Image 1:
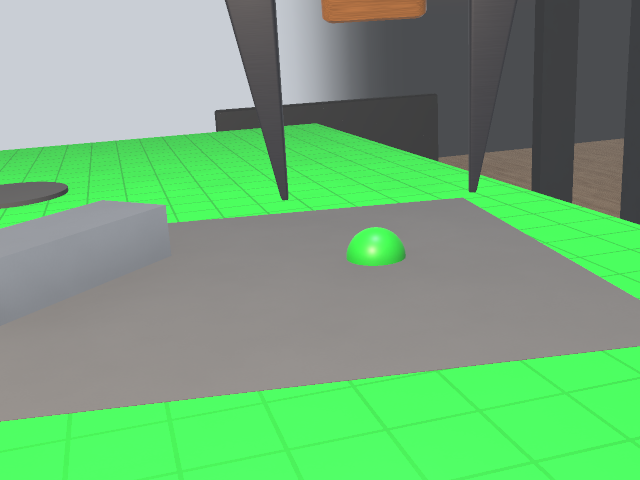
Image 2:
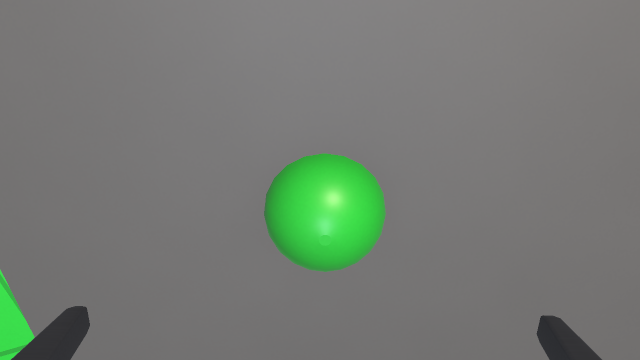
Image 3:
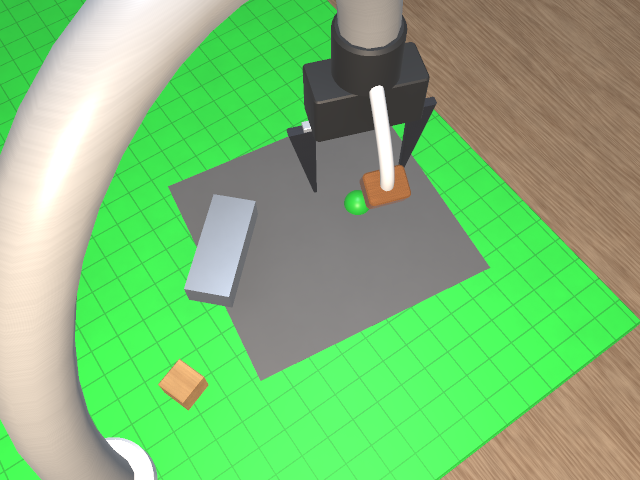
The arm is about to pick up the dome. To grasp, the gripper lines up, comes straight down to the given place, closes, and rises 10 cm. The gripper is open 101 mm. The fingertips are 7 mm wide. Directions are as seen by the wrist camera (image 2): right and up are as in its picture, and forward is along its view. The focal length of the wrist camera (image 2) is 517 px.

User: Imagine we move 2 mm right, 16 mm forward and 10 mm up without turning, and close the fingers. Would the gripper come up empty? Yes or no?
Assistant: Yes
